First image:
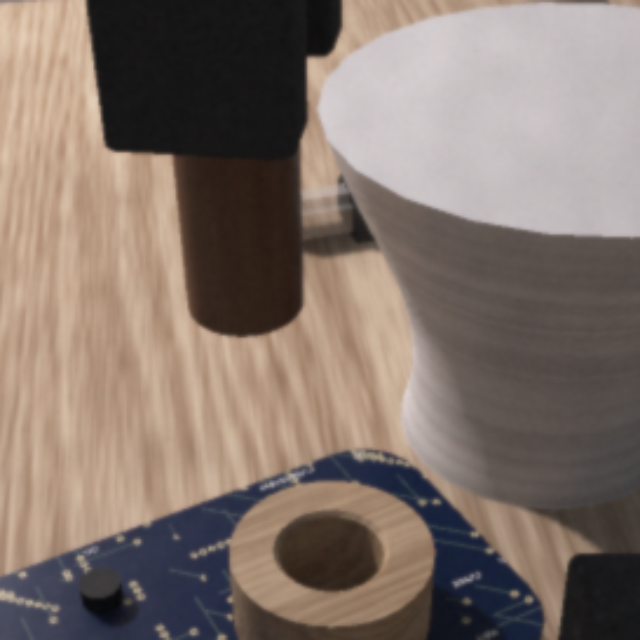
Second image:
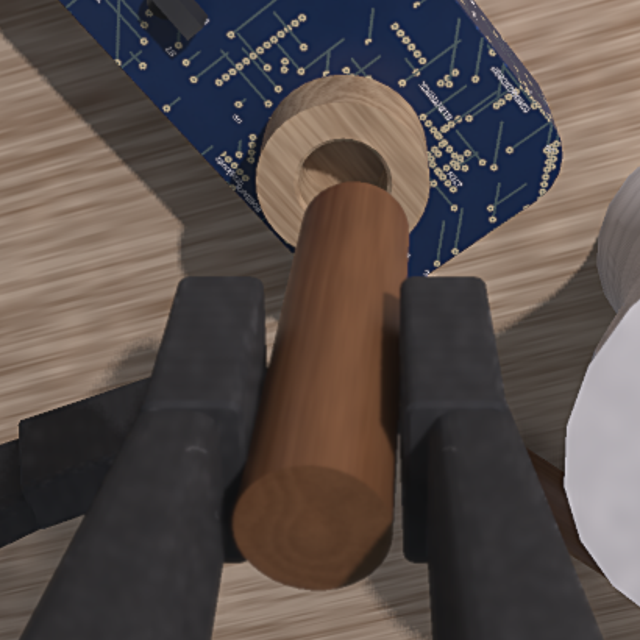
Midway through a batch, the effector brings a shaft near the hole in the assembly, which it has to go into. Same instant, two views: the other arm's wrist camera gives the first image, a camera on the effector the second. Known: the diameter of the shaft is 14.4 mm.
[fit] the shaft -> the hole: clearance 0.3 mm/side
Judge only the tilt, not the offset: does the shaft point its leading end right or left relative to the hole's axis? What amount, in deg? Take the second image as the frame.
right, 3.0 degrees
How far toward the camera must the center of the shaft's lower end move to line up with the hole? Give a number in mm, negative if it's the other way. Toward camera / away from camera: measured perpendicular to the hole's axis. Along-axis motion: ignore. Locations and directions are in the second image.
-11.1
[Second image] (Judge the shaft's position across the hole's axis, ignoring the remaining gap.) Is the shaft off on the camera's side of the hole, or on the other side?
the camera's side
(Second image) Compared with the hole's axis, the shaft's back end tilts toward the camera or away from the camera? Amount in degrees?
away, 0.5 degrees
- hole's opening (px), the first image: (331, 549)
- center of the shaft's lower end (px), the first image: (245, 300)
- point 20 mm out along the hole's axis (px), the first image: (331, 440)
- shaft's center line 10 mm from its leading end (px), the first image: (241, 231)
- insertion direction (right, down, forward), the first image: [0.05, 0.74, 0.67]
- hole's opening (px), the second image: (343, 184)
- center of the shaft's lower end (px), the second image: (355, 230)
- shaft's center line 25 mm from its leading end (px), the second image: (341, 330)
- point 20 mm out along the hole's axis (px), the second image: (340, 239)
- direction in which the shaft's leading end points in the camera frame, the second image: [0.05, -0.44, 0.90]
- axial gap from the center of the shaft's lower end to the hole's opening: 38.9 mm
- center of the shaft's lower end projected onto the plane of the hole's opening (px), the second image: (358, 122)
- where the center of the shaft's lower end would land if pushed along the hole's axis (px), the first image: (258, 528)
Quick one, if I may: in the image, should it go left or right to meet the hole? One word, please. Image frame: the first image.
right
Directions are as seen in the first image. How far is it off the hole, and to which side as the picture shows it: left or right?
10.3 mm to the left
